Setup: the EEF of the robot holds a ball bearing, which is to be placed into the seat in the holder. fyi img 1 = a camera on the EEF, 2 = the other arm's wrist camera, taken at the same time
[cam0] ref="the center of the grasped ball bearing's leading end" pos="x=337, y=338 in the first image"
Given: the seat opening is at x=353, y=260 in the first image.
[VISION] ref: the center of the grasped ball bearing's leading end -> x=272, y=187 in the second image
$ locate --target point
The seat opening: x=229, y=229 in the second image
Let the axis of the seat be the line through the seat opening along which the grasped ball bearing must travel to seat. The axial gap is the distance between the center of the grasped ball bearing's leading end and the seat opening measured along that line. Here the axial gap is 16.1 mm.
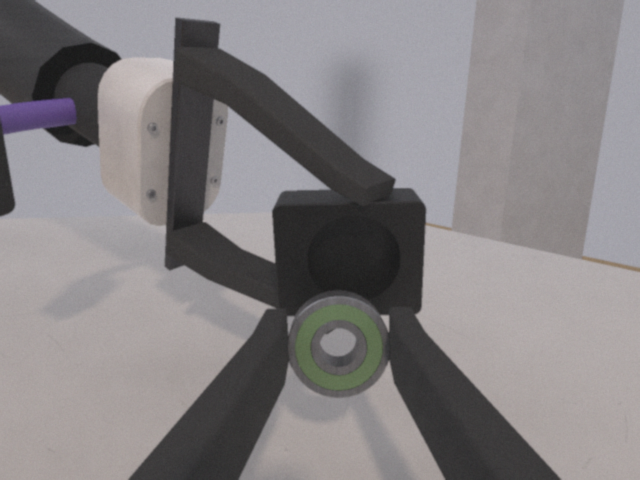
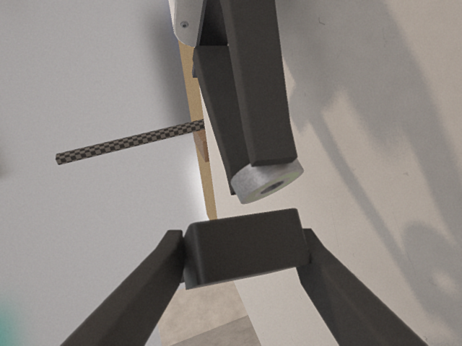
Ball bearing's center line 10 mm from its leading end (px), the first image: x=338, y=346
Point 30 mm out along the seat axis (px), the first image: x=357, y=295
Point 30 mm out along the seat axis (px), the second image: x=218, y=170
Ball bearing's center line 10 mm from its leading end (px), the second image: x=263, y=169
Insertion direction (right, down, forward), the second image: [0.19, 0.93, -0.32]
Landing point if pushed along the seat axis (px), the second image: x=280, y=219
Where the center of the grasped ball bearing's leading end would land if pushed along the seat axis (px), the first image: x=337, y=316

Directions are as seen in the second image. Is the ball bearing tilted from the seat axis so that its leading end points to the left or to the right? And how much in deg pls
15° right

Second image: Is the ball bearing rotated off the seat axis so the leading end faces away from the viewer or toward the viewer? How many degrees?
3° away

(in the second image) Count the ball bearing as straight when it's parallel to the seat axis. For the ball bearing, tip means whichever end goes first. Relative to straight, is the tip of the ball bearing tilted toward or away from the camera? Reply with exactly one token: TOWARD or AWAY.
AWAY

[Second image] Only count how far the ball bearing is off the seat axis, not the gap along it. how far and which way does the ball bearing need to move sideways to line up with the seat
24.4 mm left

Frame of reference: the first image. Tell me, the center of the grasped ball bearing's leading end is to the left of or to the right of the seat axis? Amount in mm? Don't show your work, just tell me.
7.5 mm left

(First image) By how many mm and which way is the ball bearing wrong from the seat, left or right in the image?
7.5 mm left
